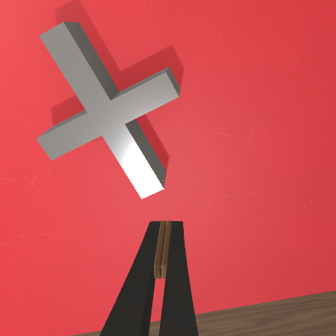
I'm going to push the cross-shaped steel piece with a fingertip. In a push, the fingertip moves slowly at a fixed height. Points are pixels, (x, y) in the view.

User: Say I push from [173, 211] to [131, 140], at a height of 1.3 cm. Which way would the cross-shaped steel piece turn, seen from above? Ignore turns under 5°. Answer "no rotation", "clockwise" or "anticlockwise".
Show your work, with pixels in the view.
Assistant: In the view, it goes mostly up.
The center of mass is at [111, 112].
The push's line passes through the center of mass.
Pushing up, through the center of mass, slides it with almost no turn.
Answer: no rotation
